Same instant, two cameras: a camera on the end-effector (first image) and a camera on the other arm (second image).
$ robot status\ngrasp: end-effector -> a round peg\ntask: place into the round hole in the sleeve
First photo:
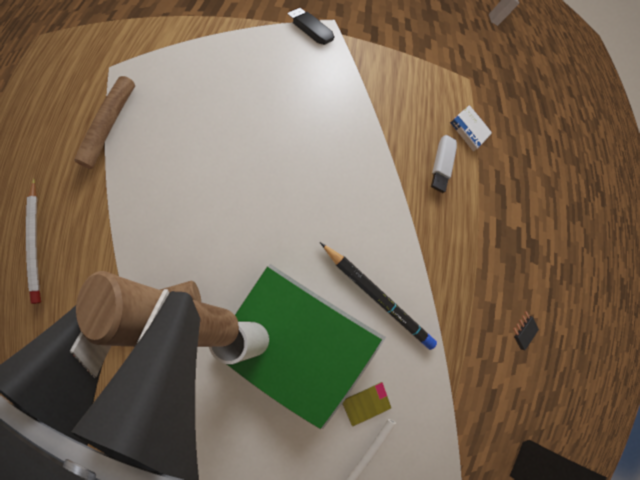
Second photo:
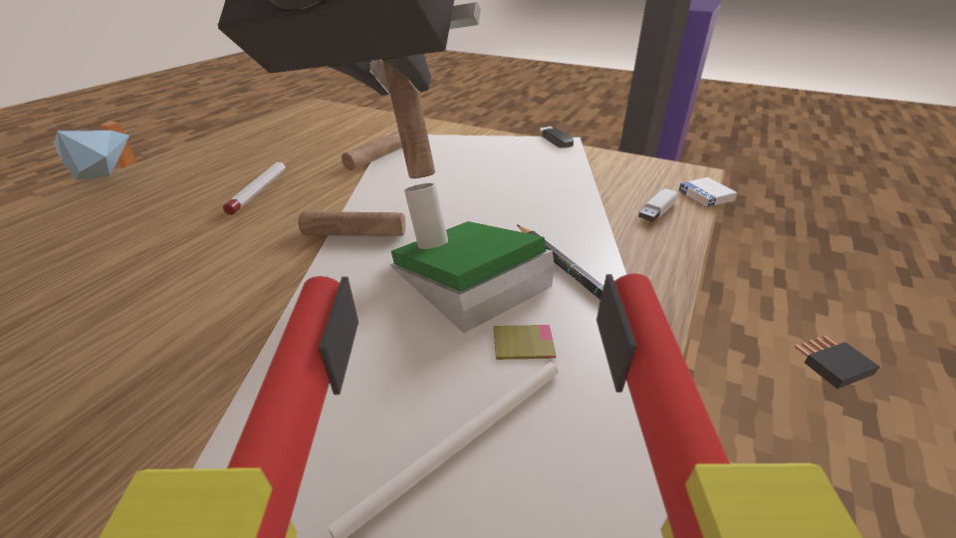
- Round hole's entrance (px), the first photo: (227, 342)
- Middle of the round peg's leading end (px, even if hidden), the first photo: (222, 327)
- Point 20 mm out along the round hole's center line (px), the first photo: (208, 345)
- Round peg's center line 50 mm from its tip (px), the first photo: (155, 318)
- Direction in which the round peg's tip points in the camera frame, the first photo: [0.09, 0.32, 0.94]
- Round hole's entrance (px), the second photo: (419, 187)
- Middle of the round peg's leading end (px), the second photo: (422, 176)
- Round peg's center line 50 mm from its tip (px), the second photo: (404, 94)
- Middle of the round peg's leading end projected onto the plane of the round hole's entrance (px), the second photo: (424, 184)
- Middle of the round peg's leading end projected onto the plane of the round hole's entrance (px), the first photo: (226, 327)

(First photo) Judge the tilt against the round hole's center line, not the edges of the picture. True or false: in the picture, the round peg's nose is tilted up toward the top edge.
False

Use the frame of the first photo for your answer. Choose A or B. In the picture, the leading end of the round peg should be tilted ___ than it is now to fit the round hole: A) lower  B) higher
B

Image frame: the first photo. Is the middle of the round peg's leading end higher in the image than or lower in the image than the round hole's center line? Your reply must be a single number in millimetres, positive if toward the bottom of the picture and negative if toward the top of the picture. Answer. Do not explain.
-7
